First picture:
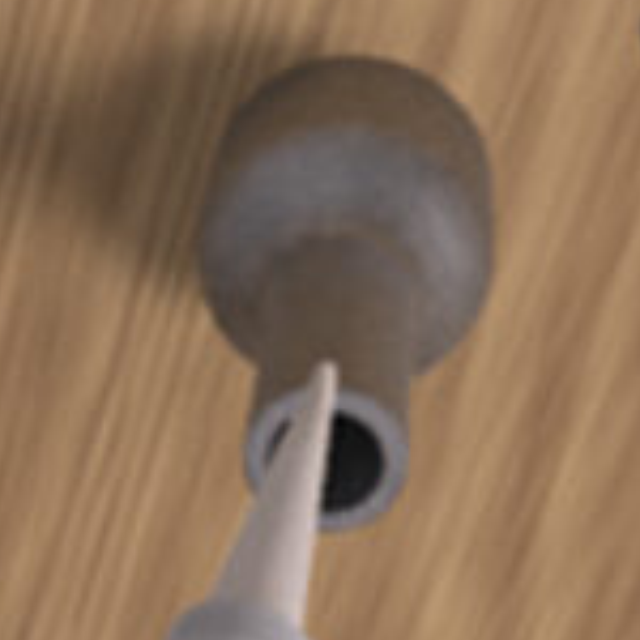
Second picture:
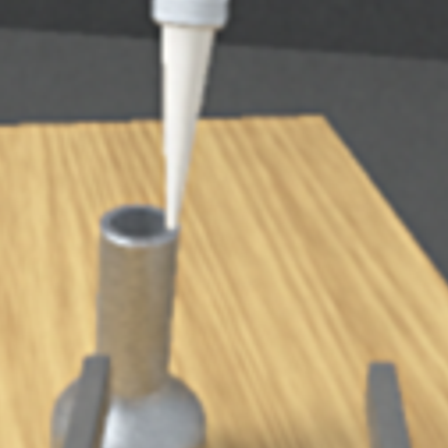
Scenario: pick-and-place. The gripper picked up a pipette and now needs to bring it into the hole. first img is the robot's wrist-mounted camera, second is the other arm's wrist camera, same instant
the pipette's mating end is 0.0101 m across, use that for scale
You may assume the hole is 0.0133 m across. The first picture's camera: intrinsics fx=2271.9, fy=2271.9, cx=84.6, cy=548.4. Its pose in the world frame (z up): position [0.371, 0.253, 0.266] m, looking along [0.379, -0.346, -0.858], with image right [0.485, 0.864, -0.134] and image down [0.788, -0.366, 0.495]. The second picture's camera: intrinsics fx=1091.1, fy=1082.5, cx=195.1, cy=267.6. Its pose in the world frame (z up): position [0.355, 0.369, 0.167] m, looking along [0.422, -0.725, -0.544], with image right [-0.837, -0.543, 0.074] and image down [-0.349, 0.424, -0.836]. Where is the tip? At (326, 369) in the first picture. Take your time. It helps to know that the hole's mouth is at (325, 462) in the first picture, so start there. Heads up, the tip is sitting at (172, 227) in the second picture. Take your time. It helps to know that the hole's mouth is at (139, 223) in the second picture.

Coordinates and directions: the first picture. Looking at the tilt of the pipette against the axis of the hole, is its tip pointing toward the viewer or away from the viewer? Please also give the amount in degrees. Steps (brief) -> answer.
Tip at (326, 369)
30 mm back along its center line: (270, 557)
If it were straight, that would be at (312, 506)
The difference has a component of 60.2 px away from the viewer
At about 9.17 px/mm, that's 60.2 / 9.17 = 6.6 mm
Its rear end leans asin(6.6 / 30) = 13° that way, so its tip points toward the viewer
Answer: 13 deg toward
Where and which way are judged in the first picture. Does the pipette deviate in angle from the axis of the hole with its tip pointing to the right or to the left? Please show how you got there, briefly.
Tip at (326, 369)
30 mm back along its center line: (270, 557)
If it were straight, that would be at (312, 506)
The difference has a component of 37.9 px to the left
At about 10.58 px/mm, that's 37.9 / 10.58 = 3.6 mm
Its rear end leans asin(3.6 / 30) = 7° that way, so its tip points to the right
Answer: Right
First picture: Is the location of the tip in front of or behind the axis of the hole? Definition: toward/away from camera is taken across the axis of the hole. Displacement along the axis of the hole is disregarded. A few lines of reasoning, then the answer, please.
The first picture: tip at (326, 369), hole at (325, 462)
The second picture: tip at (172, 227), hole at (139, 223)
Let g be the gap along the axis, d the offset away from the first picture's camera, and s the offset to the right in the first picture
s ≈ -0.8 mm
In the first picture it looks -9.7 mm out along the axis: 0.46 g + 0.89 d = -9.7
In the second picture it looks -0.6 mm out along the axis: 0.86 g + 0.46 d - 0.22 s = -0.6
Solving: g = 6.8 mm, d = -14.4 mm
Answer: In front
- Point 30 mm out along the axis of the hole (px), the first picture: (312, 601)
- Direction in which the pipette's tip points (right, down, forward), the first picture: [0.25, -0.66, 0.71]
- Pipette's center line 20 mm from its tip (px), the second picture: (179, 135)
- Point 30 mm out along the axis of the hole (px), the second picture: (146, 101)
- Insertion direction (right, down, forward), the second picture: [-0.07, 0.84, 0.54]
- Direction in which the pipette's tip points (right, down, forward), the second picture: [-0.08, 0.94, 0.32]
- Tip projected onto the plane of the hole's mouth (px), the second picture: (170, 255)
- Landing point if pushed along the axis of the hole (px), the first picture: (329, 341)
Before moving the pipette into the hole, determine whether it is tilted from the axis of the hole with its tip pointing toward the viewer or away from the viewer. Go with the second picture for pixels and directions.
Toward
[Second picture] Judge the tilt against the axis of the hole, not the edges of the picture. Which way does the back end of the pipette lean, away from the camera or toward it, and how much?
Away from the camera, 14 degrees.
